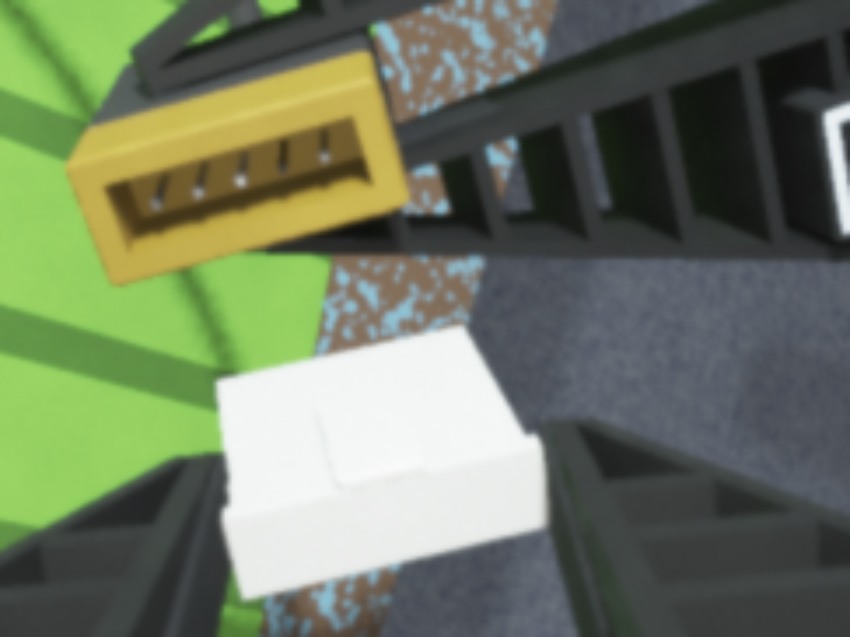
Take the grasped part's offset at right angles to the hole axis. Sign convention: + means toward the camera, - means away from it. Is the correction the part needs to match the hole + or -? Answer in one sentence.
The correction is +.
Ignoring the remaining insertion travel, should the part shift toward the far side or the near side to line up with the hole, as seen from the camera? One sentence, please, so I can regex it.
It should shift toward the near side.
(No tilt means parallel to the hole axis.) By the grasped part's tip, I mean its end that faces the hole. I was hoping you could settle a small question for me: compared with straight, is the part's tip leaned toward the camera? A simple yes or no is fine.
No
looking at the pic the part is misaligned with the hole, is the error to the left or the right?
to the right
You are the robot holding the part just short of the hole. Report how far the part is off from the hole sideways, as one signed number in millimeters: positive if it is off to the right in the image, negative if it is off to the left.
+11 mm
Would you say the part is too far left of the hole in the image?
No
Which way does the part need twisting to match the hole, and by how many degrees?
Counterclockwise, 5.8°
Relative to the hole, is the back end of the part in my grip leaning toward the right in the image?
Yes
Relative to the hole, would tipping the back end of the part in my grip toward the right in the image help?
No
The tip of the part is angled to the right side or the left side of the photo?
It is angled to the left side.
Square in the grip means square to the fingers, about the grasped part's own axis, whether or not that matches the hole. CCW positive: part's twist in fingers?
+5.0°
